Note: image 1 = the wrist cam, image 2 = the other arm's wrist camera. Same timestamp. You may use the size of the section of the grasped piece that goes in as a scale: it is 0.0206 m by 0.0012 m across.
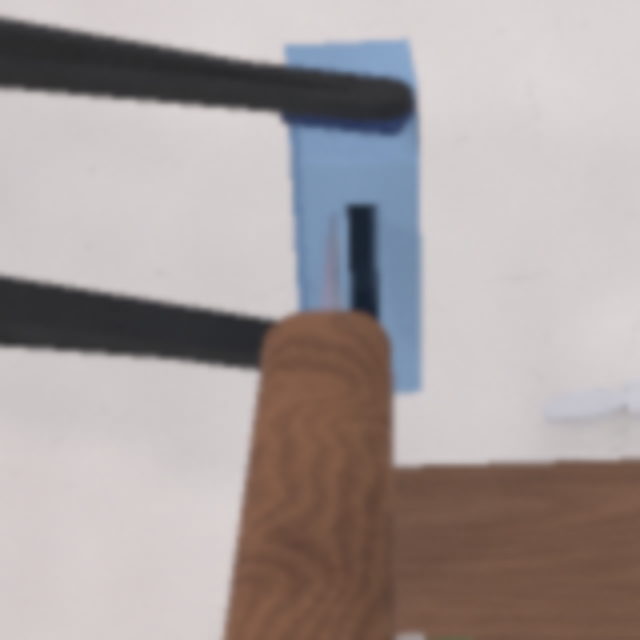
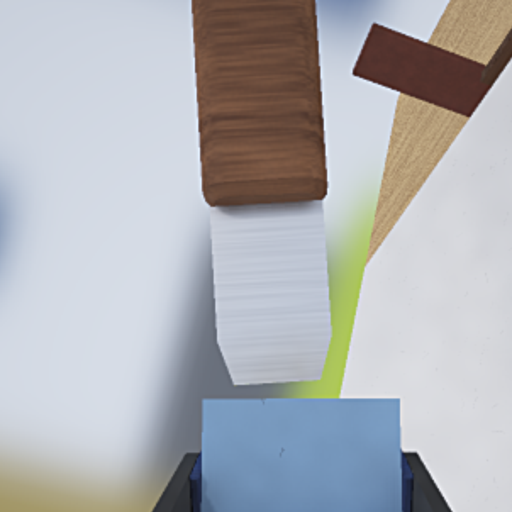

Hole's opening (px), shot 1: x=364, y=284
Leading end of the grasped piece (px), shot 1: x=337, y=269
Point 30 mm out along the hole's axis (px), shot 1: x=378, y=409
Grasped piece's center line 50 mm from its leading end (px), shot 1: x=325, y=477
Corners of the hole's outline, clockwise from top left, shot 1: x=346, y=204, x=377, y=203, x=381, y=359, x=352, y=361
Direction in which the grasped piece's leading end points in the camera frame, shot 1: [0.03, -0.47, 0.88]
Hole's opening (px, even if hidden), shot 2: x=301, y=403
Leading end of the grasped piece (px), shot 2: x=277, y=382
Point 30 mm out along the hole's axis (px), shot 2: x=300, y=246
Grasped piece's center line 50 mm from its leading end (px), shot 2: x=260, y=112
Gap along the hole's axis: 3.5 mm
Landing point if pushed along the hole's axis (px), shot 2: x=277, y=401
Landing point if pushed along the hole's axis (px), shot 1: x=336, y=256
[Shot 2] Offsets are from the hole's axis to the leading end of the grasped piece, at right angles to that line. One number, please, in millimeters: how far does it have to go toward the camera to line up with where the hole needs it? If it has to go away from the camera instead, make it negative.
-3.4 mm
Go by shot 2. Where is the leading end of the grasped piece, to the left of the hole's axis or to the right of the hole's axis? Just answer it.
Left
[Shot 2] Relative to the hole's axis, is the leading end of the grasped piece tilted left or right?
Right
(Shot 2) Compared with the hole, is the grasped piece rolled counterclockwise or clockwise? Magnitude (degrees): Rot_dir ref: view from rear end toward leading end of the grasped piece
Clockwise, 0.1°
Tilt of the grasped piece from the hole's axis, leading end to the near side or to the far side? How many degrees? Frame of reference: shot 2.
Far side, 3.6°
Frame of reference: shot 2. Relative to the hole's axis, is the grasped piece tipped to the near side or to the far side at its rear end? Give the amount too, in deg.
Near side, 3.6°
